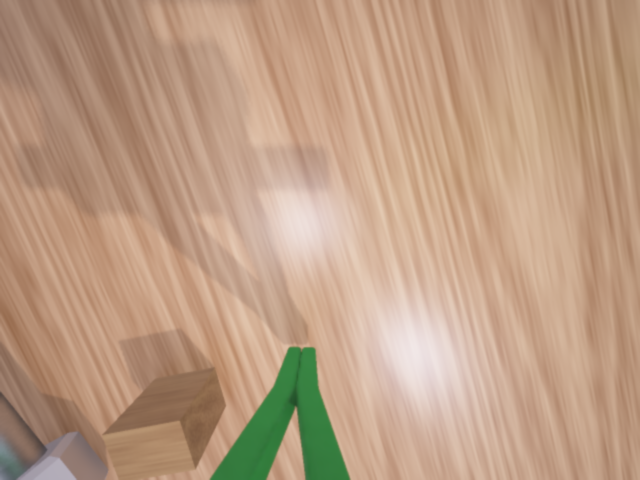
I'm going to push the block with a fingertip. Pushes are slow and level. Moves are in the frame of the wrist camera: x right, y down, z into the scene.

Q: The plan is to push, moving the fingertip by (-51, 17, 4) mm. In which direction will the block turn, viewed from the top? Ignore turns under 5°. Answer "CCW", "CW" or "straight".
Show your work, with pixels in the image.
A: The push goes from (301, 358) to (191, 393).
In the image, it goes mostly left.
The center of mass is at (172, 418). Projected to the push's height, it's at (180, 407).
The push's line passes above the center of mass.
Pushing left, above the center of mass, turns it counterclockwise.
Answer: CCW

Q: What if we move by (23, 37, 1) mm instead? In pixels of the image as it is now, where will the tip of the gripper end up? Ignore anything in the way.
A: (353, 438)
